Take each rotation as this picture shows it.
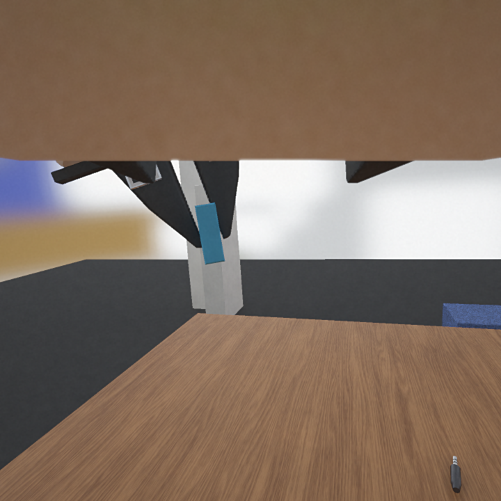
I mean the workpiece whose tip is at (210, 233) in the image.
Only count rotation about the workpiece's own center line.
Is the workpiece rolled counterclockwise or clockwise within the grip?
Clockwise
